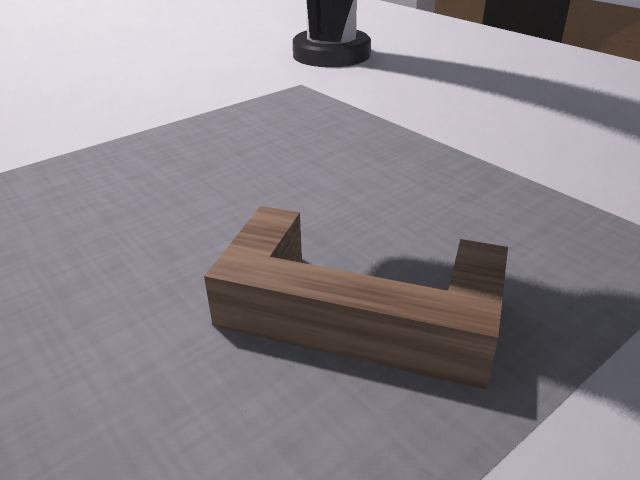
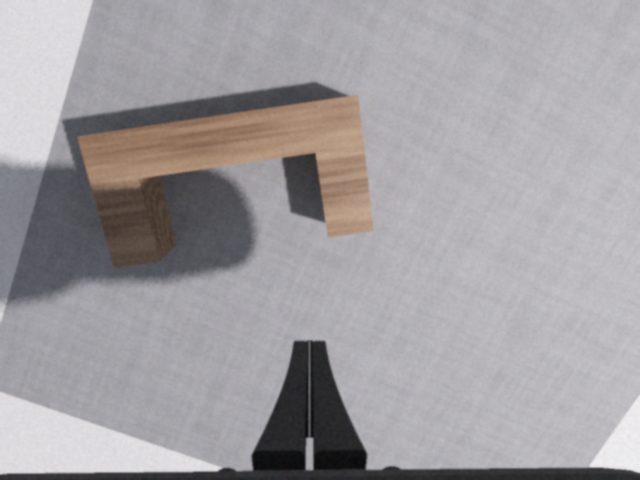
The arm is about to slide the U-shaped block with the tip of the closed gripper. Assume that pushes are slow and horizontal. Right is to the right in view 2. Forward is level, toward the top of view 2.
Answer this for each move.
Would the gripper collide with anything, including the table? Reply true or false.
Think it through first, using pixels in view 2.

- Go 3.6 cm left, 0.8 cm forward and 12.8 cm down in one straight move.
Path of the gripper's tip: (309, 353) to (249, 233)
Height above the table: 12.1 cm to -0.7 cm
After 12.6 cm, a finger hits the table at (252, 246).
Answer: true
